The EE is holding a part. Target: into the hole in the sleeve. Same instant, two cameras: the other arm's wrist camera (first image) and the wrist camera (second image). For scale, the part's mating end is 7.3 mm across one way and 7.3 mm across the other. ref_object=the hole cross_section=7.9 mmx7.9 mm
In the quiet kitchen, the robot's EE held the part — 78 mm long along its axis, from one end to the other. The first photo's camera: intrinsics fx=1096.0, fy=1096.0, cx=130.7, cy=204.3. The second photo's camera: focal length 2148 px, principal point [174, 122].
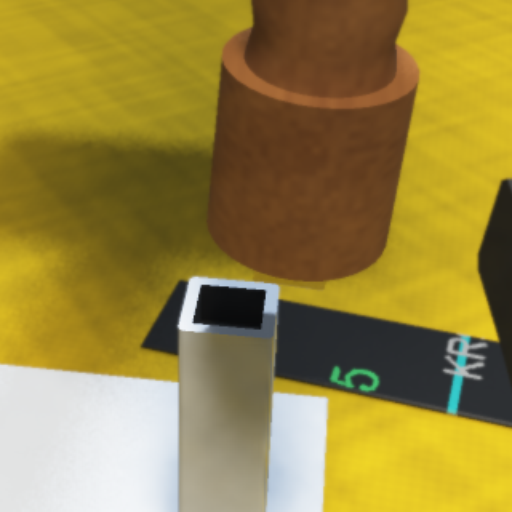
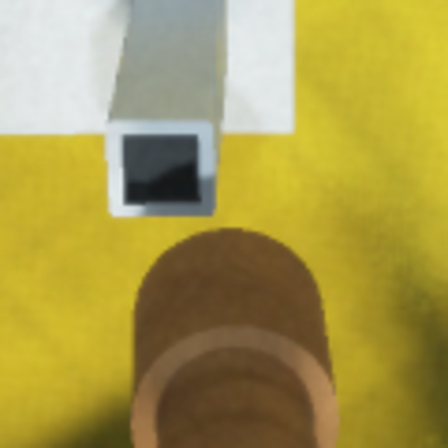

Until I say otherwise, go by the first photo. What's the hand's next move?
Tilt the part's tail end 4° to the left, pivoting on its tip. Move the part 0.6 cm to the left and 0.8 cm away from the viewer. Then slide it straight in.
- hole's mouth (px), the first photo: [230, 306]
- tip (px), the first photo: [290, 267]
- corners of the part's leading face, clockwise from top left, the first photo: [258, 243], [326, 252], [324, 292], [252, 281]
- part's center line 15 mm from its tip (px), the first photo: [308, 141]
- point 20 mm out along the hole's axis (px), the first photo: [234, 156]
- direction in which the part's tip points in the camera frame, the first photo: [-0.04, 0.85, 0.53]
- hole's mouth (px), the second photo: [160, 169]
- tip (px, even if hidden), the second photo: [226, 292]
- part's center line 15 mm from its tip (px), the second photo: [231, 372]
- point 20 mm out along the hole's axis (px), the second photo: [147, 262]
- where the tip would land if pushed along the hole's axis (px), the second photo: [230, 238]
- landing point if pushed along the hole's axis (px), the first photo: [284, 353]
